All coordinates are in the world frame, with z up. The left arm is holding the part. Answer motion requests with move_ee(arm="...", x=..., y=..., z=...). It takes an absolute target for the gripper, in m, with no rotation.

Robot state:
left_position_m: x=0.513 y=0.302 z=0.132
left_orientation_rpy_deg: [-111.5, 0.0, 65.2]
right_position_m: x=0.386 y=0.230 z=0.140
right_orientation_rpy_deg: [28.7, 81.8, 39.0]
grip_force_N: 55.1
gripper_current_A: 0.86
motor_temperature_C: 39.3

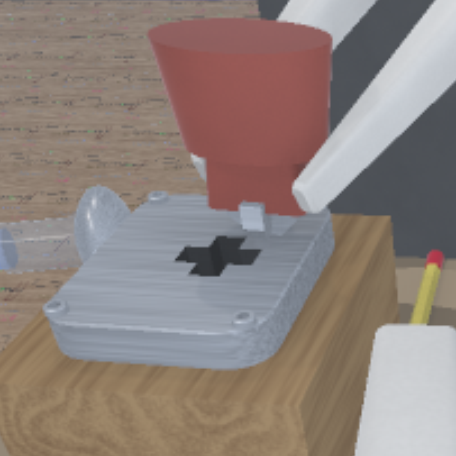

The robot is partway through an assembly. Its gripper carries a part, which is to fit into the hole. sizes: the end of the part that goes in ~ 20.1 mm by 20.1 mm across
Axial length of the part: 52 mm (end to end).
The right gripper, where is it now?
x=0.386 y=0.230 z=0.140

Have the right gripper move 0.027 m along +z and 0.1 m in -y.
move_ee(arm="right", x=0.386, y=0.130, z=0.167)
